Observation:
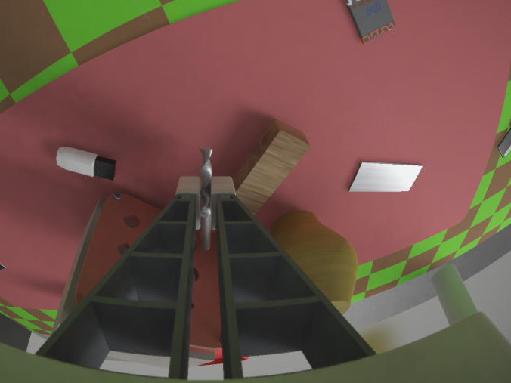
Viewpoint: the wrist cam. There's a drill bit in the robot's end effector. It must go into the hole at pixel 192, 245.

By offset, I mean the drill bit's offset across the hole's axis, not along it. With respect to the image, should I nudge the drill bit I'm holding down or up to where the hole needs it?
up

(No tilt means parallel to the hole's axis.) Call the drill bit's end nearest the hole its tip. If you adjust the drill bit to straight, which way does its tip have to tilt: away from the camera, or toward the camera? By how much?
Toward the camera, 25 degrees

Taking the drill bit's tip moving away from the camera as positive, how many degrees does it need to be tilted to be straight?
-25°

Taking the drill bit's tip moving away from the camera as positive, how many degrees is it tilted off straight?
25°

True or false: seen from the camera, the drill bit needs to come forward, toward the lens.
True

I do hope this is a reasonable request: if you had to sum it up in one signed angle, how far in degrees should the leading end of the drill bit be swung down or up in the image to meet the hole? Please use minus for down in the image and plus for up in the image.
+24°

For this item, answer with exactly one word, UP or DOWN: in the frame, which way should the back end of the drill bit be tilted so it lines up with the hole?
DOWN

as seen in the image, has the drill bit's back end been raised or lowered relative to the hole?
it's been raised.
